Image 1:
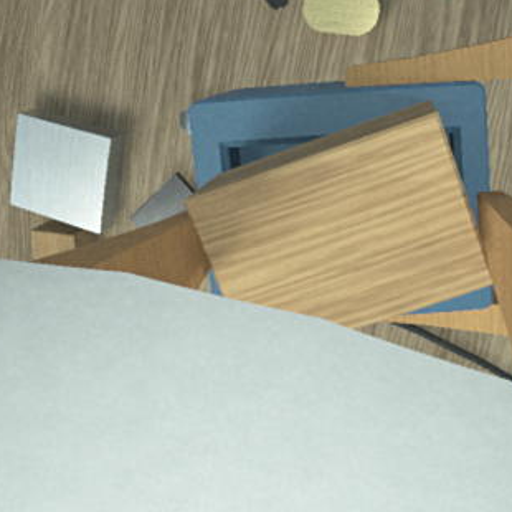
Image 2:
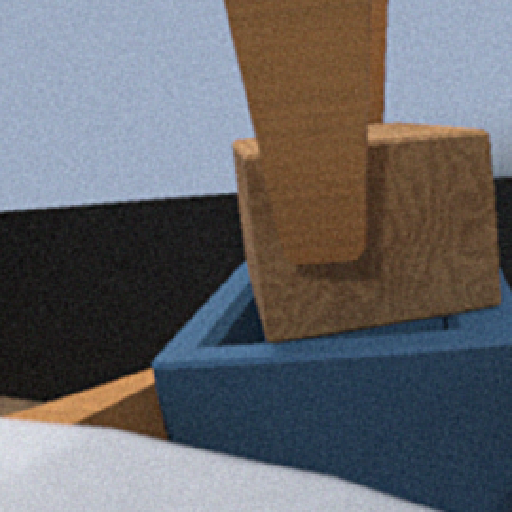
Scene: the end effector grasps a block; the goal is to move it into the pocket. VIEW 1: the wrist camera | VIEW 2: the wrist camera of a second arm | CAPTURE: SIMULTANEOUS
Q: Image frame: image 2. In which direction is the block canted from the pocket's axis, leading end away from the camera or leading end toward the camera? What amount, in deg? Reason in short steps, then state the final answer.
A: Leading end at (353, 286)
10 mm back along its center line: (348, 239)
If it were straight, that would be at (348, 239)
The difference has a component of 0.0 px away from the camera
At about 0.94 px/mm, that's 0.0 / 0.94 = 0.0 mm
Its rear end leans asin(0.0 / 10) = 0° that way
So: 0°

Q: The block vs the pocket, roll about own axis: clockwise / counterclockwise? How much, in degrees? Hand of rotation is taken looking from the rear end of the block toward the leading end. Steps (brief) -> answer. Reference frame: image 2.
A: Across its leading end, its midline runs from (259, 300) to (443, 272)
Matched to the pocket, that would run from (261, 293) to (448, 278)
So it's rolled about 16° counterclockwise
So: counterclockwise, 16°

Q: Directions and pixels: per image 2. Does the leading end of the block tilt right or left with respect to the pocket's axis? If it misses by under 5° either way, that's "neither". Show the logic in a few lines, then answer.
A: Leading end at (353, 286)
10 mm back along its center line: (348, 239)
If it were straight, that would be at (348, 239)
The difference has a component of 0.0 px left
At about 4.9 px/mm, that's 0.0 / 4.9 = 0.0 mm
Its rear end leans asin(0.0 / 10) = 0° that way
So: neither

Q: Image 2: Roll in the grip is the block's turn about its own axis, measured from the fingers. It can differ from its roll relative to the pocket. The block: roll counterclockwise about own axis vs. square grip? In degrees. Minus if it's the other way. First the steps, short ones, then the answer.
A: Across its leading end, its midline runs from (259, 300) to (443, 272)
Square in the fingers, that would run from (261, 293) to (448, 278)
So it's rolled about 16° counterclockwise
So: 16

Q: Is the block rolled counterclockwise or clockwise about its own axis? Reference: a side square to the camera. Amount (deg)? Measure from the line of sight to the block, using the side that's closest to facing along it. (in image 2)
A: counterclockwise, 10°

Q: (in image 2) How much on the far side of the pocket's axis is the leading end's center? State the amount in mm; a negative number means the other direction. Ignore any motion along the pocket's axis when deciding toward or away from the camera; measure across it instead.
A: -1.7
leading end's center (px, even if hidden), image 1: (348, 208)
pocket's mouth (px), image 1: (344, 218)
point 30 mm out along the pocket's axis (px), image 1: (333, 254)
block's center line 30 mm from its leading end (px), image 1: (338, 243)
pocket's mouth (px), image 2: (341, 288)
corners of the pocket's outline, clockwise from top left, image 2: (271, 263), (436, 249), (448, 326), (208, 343)
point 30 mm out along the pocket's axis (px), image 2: (326, 145)
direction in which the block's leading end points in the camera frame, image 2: [0.08, 0.98, 0.21]
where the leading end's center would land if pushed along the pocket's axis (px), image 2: (354, 289)
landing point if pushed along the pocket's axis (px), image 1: (348, 208)
